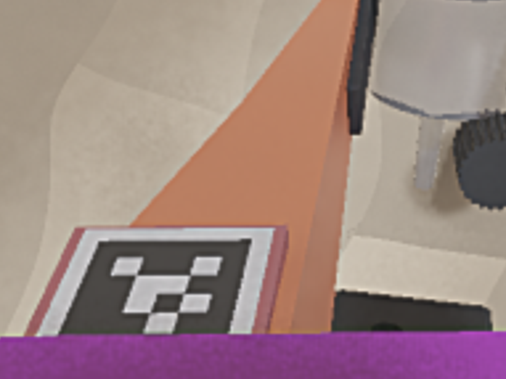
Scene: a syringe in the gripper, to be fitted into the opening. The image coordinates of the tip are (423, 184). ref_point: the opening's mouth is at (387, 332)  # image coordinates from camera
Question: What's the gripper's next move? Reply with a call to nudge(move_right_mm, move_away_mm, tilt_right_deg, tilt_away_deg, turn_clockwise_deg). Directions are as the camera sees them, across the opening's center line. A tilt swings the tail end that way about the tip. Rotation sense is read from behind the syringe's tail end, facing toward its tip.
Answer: nudge(-2.2, -0.2, 0, 0, 0)
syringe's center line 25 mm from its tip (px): (447, 15)
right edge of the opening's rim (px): (404, 335)
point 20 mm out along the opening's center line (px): (404, 206)
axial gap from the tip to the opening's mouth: 24 mm
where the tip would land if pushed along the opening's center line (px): (401, 333)
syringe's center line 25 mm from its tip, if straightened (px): (447, 15)
